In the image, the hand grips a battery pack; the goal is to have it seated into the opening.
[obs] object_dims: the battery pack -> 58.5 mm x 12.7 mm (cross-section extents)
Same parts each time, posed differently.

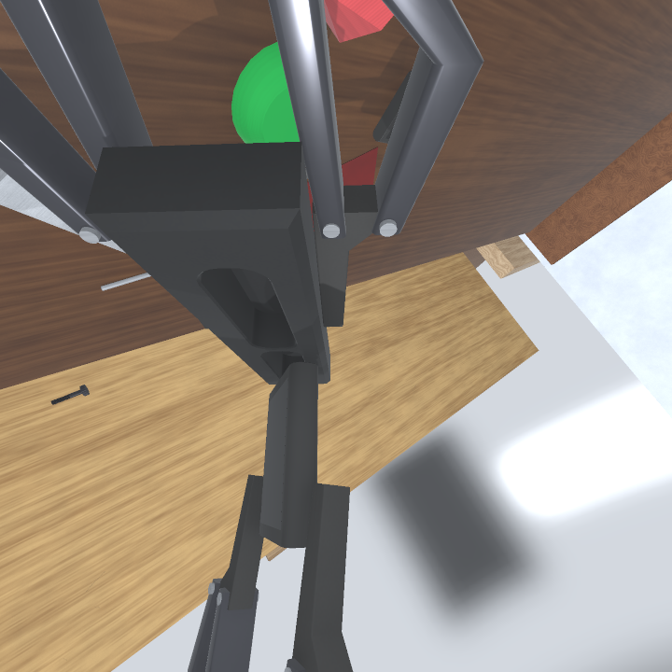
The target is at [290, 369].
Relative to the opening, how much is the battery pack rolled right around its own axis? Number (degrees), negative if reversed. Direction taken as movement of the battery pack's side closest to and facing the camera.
+21.5
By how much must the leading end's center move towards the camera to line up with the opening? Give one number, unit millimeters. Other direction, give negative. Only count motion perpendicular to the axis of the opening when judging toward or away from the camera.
-0.5
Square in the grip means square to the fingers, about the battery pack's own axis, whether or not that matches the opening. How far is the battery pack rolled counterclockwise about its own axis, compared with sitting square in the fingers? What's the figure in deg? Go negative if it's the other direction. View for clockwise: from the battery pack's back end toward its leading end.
+13.8
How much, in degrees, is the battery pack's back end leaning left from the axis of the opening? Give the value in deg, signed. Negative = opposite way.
+0.8
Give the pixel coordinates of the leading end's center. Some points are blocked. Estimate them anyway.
[290, 382]

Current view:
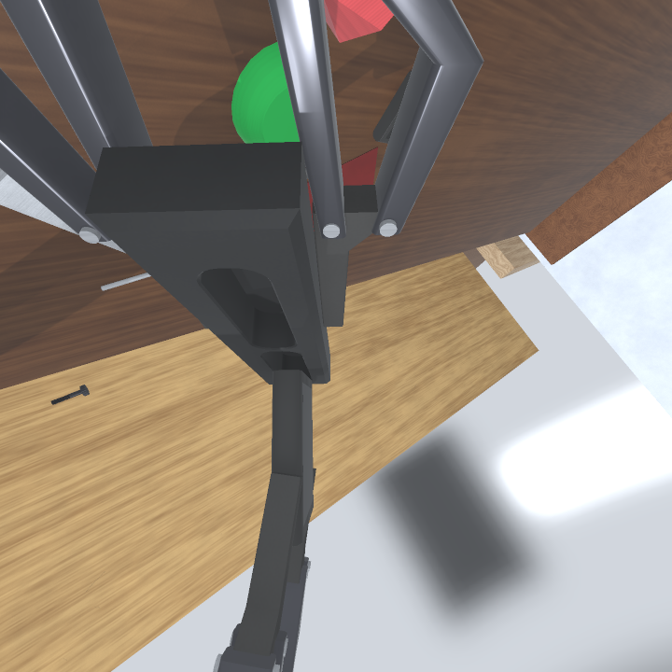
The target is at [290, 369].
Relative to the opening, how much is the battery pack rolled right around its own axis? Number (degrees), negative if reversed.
0.0
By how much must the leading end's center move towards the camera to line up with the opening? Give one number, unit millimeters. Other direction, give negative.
+0.4
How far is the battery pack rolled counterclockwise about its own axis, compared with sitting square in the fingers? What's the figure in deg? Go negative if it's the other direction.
0.0
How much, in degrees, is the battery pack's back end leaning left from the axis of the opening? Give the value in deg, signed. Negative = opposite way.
-1.8
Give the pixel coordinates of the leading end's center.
[295, 376]

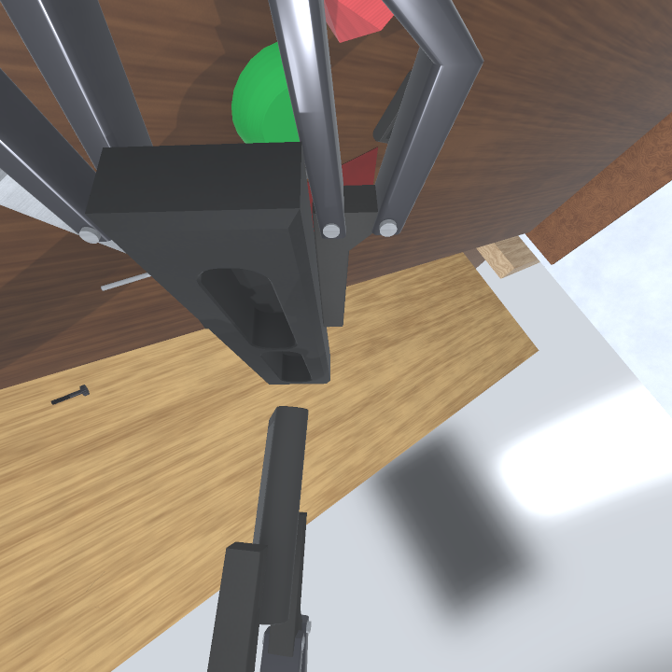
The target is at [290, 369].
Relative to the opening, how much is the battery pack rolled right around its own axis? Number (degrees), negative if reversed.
+15.1
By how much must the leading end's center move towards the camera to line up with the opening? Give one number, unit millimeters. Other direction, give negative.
-8.6
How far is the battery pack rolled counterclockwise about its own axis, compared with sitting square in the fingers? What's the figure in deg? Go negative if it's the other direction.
-21.1
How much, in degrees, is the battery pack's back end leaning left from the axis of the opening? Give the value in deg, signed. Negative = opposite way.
+4.6
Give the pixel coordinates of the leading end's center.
[286, 415]

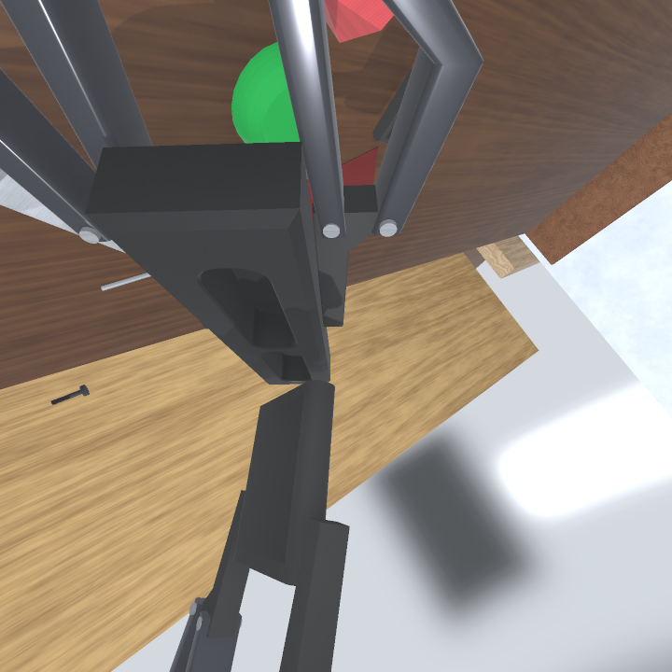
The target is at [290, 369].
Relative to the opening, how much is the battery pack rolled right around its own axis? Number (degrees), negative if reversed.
+34.5
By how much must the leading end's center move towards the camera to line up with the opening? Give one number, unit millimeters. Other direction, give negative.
-8.2
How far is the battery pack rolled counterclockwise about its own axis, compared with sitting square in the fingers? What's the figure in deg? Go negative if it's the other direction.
+0.7
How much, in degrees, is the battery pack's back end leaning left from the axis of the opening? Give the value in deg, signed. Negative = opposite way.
+5.5
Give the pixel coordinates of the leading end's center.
[293, 397]

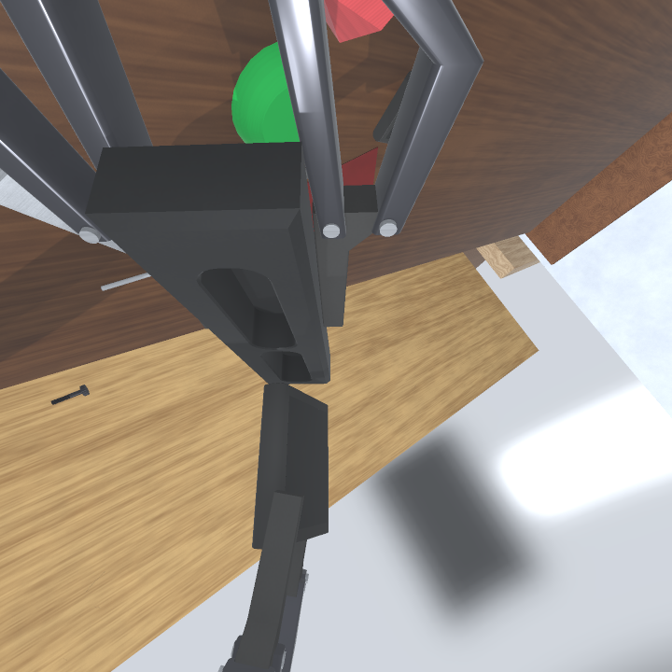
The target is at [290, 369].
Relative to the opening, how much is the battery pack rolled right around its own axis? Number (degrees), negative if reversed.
-20.1
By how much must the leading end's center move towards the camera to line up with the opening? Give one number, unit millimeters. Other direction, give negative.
+18.0
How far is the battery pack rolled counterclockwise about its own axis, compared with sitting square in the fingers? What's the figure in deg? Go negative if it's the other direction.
+19.9
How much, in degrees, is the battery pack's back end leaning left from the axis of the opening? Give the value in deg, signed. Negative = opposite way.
+0.5
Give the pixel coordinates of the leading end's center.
[299, 396]

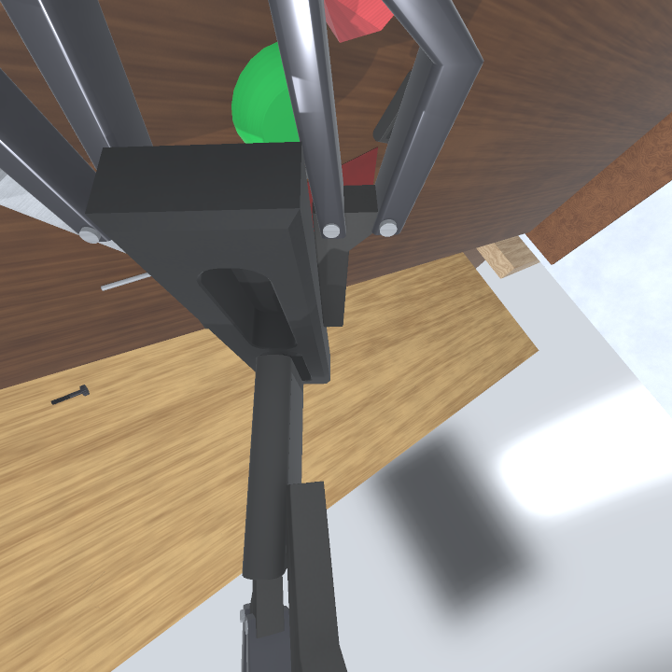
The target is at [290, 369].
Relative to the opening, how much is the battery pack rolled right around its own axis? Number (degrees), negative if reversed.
+1.2
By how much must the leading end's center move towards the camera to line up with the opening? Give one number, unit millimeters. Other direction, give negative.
-23.2
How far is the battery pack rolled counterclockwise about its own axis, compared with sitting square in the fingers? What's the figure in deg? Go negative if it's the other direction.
+22.4
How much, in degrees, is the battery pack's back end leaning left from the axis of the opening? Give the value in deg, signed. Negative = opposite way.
0.0
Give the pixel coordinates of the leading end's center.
[283, 372]

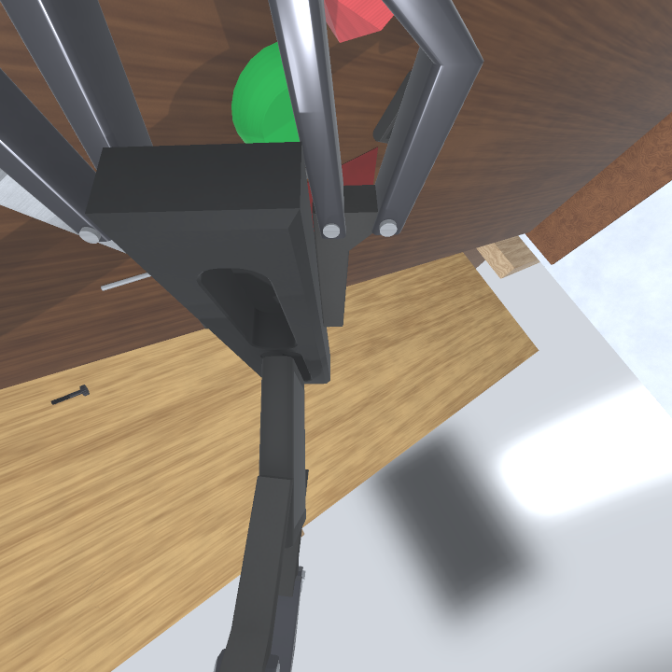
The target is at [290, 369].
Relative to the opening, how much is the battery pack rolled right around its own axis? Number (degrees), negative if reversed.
+0.9
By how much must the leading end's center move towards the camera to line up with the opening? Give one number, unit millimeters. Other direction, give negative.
-8.2
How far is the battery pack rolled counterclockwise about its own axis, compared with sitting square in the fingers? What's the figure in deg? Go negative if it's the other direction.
0.0
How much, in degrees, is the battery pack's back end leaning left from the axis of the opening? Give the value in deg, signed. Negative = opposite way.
-1.7
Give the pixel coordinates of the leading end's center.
[286, 372]

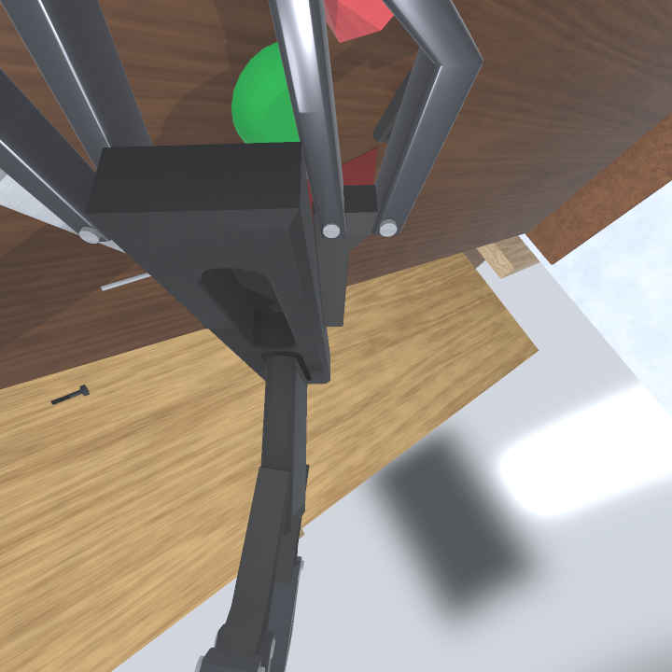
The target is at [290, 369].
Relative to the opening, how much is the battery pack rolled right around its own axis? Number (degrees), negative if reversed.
0.0
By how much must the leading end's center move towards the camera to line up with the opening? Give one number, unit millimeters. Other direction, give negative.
0.0
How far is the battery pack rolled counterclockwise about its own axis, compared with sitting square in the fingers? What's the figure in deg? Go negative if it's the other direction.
0.0
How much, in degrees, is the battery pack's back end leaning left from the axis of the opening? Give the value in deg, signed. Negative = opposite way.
0.0
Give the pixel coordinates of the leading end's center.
[289, 371]
